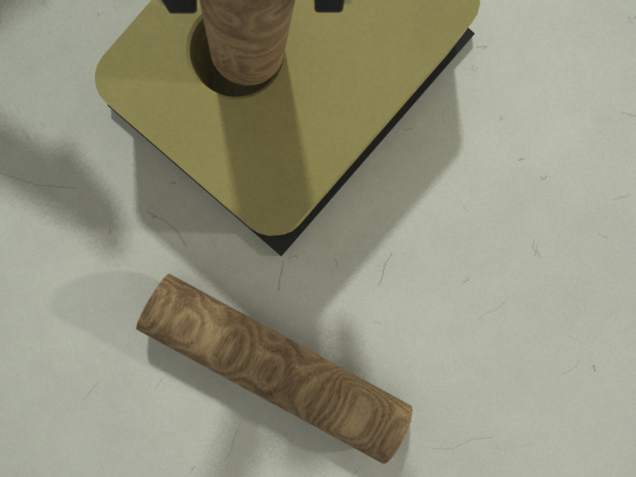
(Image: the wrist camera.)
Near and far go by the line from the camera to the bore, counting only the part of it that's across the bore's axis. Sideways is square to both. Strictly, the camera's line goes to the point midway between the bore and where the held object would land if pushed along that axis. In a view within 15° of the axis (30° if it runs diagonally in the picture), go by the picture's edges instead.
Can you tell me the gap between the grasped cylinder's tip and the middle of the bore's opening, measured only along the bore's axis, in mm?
1
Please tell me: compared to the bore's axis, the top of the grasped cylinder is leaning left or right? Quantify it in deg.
5.2° right
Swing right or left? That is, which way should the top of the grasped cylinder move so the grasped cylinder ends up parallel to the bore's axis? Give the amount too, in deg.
5.2° left
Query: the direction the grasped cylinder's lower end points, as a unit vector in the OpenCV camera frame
[-0.11, -0.01, 0.99]
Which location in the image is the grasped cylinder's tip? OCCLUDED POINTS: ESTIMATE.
(247, 48)
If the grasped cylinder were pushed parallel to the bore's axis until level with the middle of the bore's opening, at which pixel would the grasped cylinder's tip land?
(247, 49)
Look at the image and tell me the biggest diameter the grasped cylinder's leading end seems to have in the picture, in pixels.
75
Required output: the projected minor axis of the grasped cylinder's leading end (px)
73
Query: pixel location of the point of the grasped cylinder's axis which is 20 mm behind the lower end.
(247, 21)
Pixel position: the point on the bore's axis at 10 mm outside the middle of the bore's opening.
(230, 37)
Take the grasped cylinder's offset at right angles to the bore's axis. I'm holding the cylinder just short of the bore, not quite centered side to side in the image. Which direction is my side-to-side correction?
Leftward.
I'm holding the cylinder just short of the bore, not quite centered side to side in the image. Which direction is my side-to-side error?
Rightward.
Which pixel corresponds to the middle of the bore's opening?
(235, 50)
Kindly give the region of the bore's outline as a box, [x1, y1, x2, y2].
[189, 4, 281, 96]
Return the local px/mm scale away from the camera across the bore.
4.2
